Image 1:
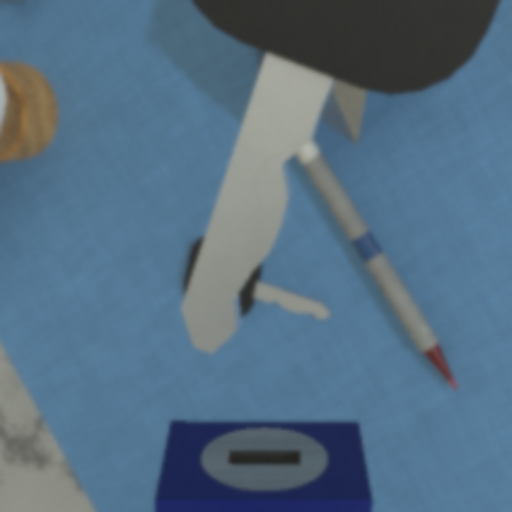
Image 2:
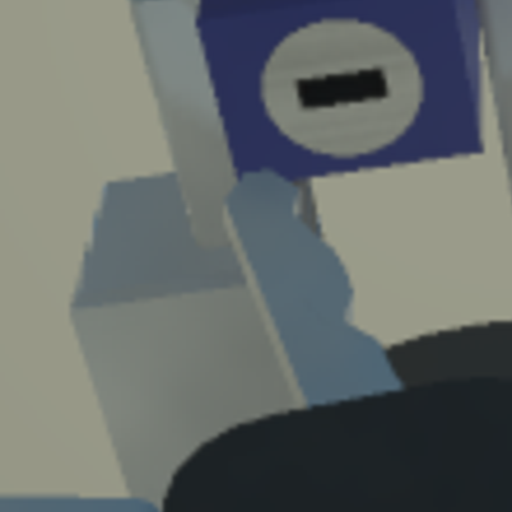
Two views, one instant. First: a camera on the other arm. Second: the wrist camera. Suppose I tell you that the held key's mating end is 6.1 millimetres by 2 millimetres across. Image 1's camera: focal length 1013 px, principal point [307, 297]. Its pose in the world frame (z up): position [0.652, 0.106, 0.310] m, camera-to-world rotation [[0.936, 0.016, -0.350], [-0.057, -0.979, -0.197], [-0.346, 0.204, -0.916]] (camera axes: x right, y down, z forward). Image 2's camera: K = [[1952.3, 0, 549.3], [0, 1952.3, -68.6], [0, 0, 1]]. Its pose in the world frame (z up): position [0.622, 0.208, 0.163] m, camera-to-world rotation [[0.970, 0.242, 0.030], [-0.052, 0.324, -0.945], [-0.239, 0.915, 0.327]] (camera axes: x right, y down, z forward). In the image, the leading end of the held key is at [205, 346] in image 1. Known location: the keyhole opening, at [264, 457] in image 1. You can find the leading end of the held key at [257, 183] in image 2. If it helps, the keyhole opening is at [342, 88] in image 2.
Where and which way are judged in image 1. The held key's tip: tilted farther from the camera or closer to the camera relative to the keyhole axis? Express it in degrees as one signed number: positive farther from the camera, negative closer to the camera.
2

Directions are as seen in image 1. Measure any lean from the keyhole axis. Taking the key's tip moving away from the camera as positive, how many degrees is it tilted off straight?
2°
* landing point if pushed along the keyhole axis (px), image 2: [270, 98]

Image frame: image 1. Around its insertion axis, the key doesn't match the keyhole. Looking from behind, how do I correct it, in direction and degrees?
Counter-clockwise by 12°

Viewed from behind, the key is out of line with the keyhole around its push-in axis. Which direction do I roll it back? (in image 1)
Counterclockwise
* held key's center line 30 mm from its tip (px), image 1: [315, 27]
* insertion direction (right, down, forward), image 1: [-0.02, 0.94, 0.34]

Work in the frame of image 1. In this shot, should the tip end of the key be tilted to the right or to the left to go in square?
It should be tilted to the right.

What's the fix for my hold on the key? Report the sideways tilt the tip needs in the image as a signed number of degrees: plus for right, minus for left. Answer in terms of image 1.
18°
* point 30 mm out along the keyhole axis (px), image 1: [268, 146]
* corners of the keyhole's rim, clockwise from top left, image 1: [229, 450], [300, 450], [300, 465], [228, 464]
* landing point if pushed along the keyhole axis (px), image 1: [206, 457]
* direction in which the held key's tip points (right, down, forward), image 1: [-0.33, 0.88, 0.34]
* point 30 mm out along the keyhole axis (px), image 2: [318, 340]
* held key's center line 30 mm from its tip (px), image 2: [374, 449]

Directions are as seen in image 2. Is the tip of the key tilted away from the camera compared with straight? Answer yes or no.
yes
